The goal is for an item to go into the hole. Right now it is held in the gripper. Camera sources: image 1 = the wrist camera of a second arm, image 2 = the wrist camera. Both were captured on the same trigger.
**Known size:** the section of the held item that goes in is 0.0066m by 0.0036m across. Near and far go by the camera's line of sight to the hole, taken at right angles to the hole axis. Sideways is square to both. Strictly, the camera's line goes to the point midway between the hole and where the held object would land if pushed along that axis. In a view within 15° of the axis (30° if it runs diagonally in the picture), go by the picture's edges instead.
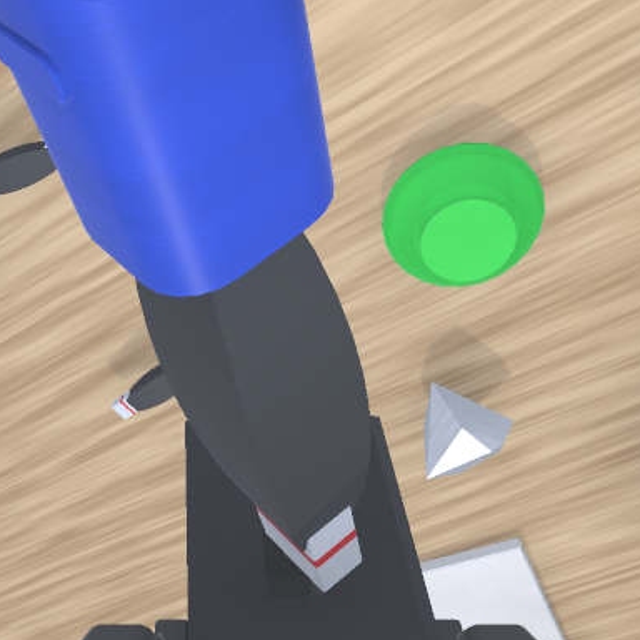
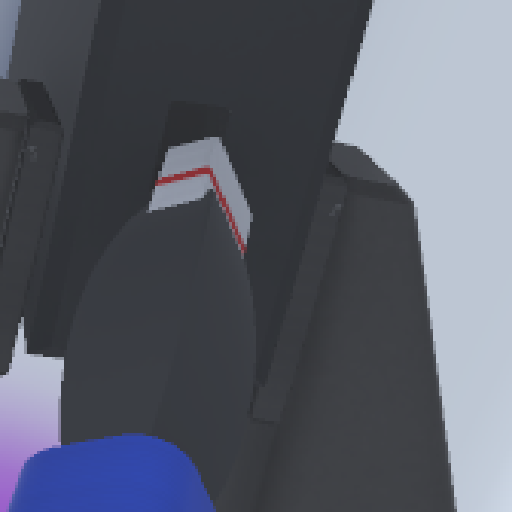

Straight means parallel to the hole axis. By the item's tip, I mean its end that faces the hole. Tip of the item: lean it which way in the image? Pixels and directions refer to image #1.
Left

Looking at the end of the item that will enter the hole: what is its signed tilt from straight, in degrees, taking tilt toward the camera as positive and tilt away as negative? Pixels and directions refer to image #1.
-15°

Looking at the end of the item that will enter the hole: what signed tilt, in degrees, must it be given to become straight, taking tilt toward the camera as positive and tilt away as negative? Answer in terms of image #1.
15°

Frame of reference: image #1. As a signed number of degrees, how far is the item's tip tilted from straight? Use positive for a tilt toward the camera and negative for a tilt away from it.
-15°

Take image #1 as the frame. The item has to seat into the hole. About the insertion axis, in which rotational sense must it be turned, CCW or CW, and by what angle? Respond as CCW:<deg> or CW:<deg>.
CW:33

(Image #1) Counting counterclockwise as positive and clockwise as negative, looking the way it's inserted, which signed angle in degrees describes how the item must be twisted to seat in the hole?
-33°

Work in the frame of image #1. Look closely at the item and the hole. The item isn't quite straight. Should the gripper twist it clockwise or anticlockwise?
clockwise

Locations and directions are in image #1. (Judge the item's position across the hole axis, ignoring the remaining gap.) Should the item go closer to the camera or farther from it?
Farther

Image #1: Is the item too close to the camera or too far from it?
Too close

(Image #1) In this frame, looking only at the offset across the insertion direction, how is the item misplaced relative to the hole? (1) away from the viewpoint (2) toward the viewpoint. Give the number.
2

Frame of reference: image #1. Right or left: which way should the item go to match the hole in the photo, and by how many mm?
Left, 1 mm

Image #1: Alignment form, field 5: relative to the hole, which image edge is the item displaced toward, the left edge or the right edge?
Right edge

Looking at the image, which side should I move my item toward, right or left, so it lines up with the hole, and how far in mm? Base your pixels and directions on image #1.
Left, 1 mm
